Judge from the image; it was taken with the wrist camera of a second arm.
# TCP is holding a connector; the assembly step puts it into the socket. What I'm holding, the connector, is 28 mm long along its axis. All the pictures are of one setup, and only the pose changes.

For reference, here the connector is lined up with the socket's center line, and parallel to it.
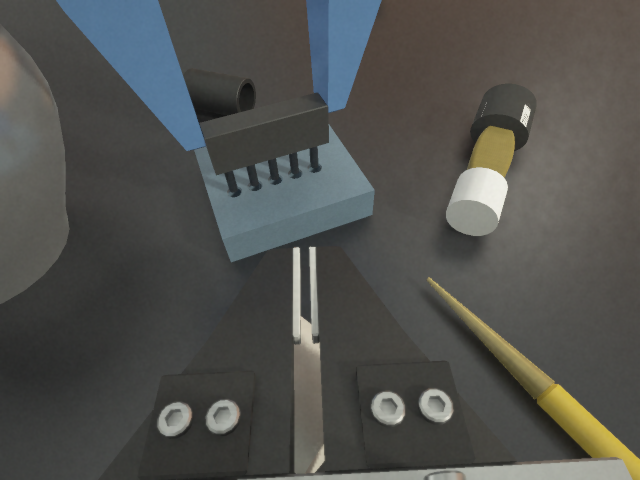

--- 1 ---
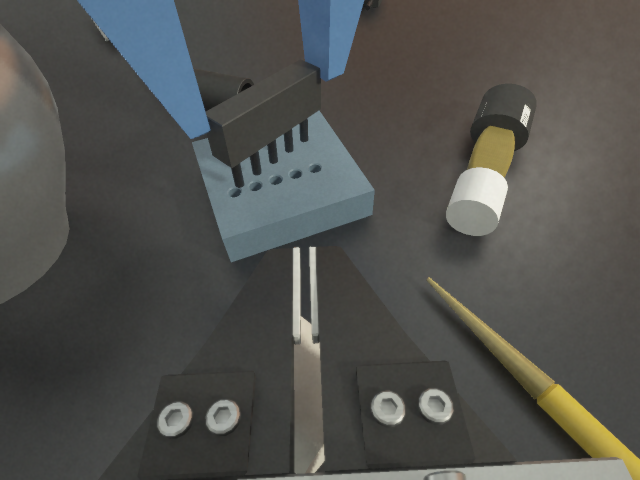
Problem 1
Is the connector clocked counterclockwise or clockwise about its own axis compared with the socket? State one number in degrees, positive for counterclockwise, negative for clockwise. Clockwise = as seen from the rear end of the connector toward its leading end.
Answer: 27
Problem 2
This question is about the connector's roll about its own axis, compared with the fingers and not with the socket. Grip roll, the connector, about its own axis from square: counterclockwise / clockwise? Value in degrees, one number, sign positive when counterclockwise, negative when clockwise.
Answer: 13
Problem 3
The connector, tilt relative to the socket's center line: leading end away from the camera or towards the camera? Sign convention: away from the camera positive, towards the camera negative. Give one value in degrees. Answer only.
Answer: 0
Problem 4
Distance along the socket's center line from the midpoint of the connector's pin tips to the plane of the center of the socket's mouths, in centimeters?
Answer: 1.08 cm

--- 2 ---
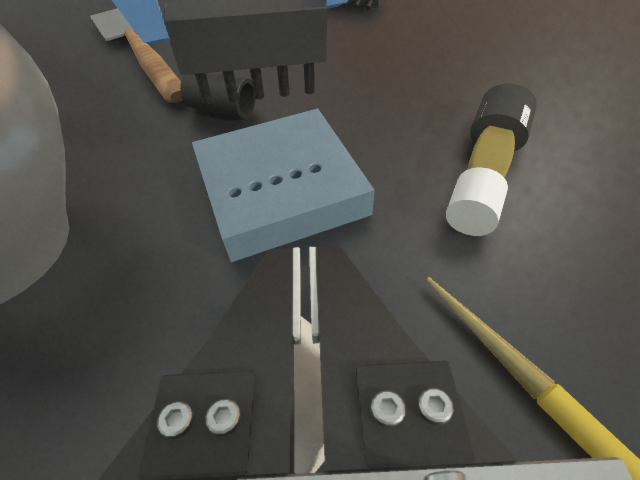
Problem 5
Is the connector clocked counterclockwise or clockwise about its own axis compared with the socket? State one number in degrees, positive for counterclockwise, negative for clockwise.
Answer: -13
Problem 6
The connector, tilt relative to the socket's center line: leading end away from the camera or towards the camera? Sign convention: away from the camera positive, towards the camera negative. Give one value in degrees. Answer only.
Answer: 5
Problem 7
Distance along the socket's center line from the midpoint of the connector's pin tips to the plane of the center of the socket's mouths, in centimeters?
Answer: 3.38 cm

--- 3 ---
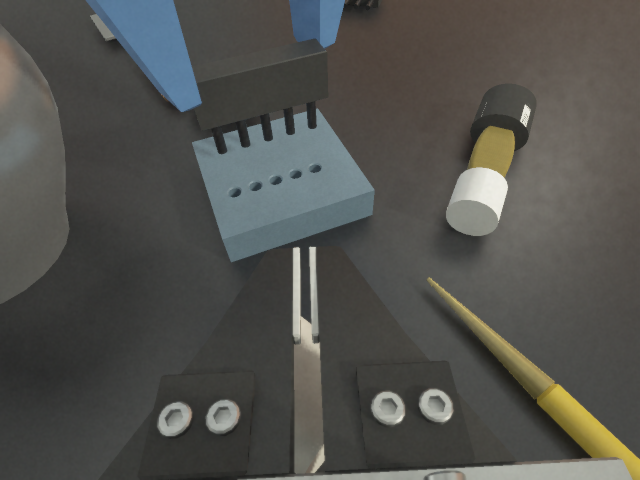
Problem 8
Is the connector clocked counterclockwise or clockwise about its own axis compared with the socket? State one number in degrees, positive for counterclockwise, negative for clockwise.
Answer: 0
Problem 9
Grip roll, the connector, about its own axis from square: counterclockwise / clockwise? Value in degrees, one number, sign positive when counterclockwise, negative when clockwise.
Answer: -18
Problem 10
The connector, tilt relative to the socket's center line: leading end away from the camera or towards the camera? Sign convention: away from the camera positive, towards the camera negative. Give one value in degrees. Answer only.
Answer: 0
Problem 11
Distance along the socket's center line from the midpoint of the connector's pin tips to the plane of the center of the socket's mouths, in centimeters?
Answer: 1.91 cm

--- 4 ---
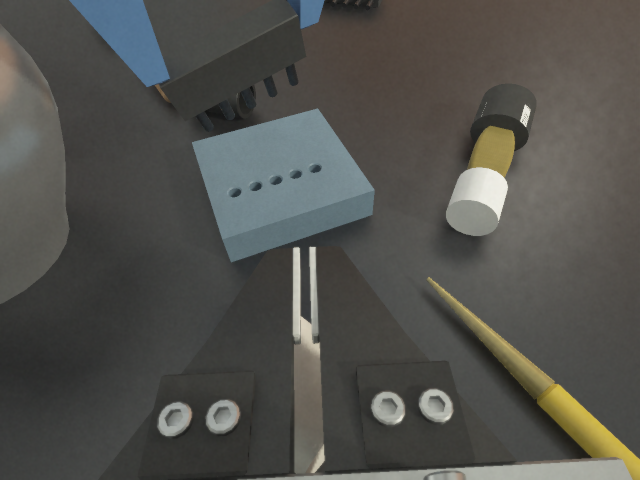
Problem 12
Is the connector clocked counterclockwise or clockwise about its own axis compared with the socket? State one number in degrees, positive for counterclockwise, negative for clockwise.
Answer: 5
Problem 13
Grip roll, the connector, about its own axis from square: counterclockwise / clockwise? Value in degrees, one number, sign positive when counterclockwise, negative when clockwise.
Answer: -5
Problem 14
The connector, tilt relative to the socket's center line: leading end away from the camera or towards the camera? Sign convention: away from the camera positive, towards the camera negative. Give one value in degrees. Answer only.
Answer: 19
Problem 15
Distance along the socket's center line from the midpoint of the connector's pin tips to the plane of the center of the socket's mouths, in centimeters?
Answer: 2.85 cm

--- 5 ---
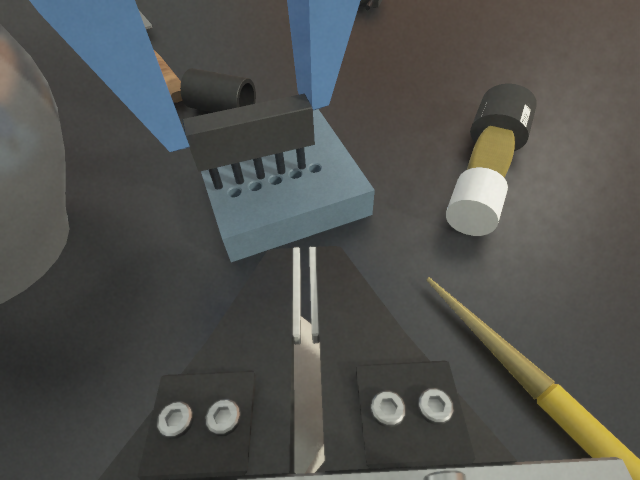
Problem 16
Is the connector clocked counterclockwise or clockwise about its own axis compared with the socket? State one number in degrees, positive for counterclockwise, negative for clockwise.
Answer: -4
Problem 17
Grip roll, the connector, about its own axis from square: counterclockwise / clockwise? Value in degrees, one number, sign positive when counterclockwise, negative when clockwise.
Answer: -7
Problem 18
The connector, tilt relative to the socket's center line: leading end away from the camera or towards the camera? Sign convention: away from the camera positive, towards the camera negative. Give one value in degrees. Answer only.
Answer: 0
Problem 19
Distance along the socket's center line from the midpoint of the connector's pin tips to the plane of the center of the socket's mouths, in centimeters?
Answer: 0.16 cm

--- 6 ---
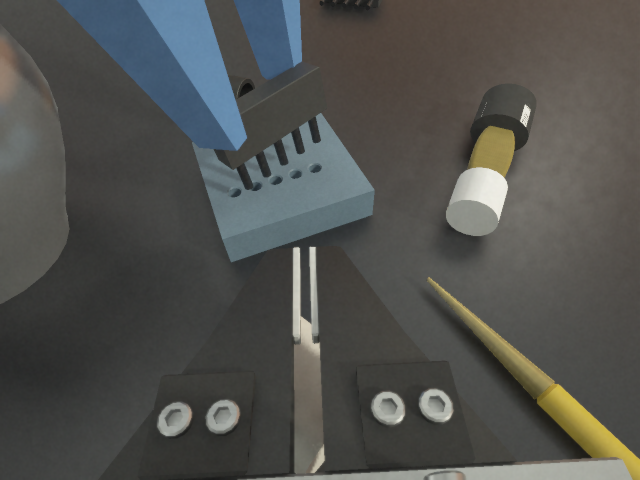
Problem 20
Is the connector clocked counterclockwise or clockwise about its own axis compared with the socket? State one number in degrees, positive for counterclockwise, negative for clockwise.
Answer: 20
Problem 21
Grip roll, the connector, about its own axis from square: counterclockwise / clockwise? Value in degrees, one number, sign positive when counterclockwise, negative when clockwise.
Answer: -27
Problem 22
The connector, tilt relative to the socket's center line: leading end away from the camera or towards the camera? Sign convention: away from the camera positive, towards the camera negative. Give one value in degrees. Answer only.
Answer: -6
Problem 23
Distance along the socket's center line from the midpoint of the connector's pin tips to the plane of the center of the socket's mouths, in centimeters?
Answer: 0.80 cm

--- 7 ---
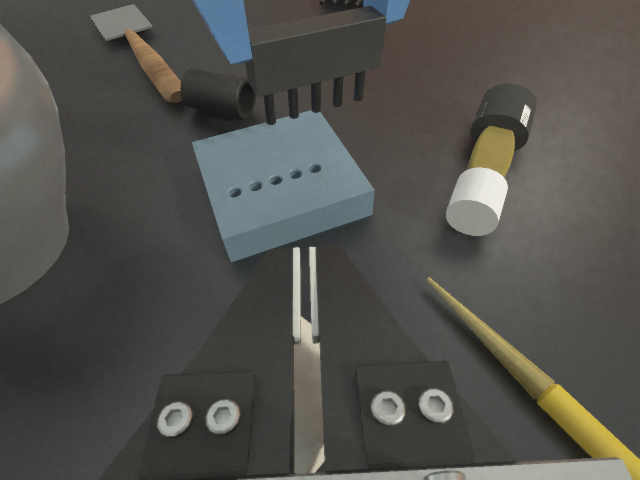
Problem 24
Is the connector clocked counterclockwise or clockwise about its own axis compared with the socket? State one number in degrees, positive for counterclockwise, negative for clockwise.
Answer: 3
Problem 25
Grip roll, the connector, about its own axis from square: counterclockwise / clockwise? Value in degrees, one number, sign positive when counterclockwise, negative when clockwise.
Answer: 0
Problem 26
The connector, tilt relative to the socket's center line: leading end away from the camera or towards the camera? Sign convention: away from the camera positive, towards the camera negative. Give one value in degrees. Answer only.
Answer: -1
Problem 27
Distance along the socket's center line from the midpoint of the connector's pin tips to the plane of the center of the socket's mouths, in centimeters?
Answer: 2.57 cm
